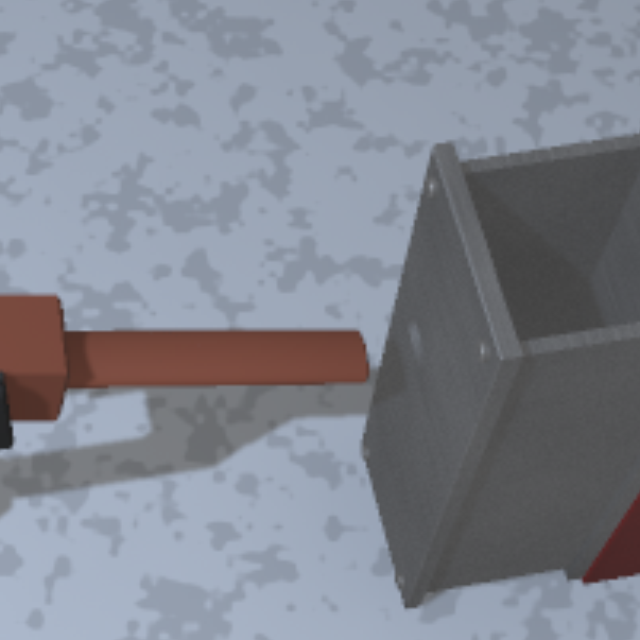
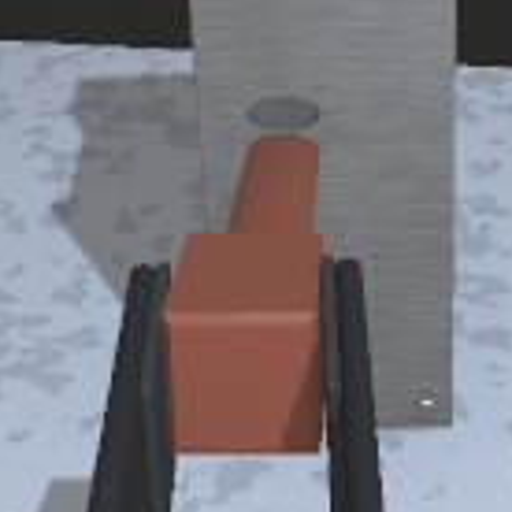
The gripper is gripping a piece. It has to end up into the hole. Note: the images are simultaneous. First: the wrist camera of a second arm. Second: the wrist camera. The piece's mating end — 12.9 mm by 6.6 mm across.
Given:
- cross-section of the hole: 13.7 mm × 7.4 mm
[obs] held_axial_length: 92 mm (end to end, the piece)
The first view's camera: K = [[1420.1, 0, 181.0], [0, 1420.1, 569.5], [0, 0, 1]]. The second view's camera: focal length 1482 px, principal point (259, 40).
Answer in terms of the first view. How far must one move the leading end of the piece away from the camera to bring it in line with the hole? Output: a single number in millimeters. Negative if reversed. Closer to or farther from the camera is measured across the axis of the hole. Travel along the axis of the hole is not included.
-0.8

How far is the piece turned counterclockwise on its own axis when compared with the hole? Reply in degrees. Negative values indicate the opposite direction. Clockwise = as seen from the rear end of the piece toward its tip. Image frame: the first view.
0.0

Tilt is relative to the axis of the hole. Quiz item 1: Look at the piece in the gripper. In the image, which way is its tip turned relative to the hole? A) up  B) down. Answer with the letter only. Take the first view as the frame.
B

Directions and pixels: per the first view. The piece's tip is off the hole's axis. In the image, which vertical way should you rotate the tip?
Up

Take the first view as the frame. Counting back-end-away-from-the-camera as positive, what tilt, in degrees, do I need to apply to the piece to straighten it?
8.6 degrees

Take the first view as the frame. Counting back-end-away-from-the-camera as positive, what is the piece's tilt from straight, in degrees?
-8.6 degrees

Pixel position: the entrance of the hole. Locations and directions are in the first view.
(417, 345)

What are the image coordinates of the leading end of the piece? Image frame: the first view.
(362, 356)

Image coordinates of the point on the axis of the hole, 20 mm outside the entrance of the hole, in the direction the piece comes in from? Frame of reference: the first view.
(324, 360)

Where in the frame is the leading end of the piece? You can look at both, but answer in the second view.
(284, 150)

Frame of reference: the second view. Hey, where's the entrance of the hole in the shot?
(283, 114)

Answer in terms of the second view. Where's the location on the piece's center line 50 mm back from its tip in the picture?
(265, 254)

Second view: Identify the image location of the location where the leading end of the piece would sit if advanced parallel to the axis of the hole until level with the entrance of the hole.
(284, 119)

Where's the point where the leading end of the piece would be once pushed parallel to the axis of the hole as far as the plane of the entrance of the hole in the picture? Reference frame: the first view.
(416, 347)
